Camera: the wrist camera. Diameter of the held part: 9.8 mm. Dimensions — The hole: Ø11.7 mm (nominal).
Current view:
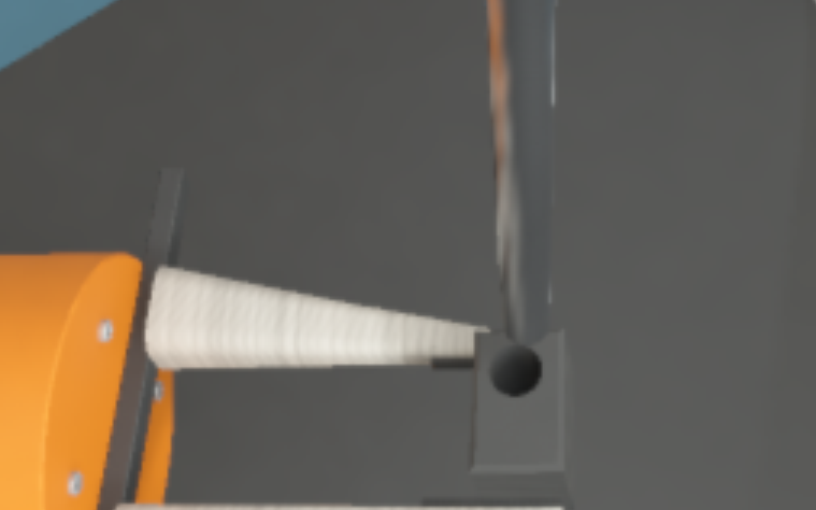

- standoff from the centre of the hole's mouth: 22 mm
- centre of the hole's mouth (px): (515, 370)
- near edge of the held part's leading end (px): (532, 344)
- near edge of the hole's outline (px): (522, 395)

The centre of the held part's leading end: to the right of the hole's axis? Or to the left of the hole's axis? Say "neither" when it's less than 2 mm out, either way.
right

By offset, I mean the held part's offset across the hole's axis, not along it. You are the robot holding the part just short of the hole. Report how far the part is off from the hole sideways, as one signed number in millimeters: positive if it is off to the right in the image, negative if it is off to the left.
+5 mm
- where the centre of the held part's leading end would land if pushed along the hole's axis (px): (536, 361)
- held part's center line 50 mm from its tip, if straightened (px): (497, 215)
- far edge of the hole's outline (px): (508, 345)
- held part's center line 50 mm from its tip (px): (524, 211)
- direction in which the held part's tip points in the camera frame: [0.00, 0.57, 0.82]

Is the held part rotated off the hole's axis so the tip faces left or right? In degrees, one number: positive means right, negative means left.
-5

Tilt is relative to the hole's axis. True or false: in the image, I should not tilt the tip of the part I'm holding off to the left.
True
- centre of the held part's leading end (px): (526, 322)
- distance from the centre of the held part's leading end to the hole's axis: 5 mm
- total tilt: 5 degrees
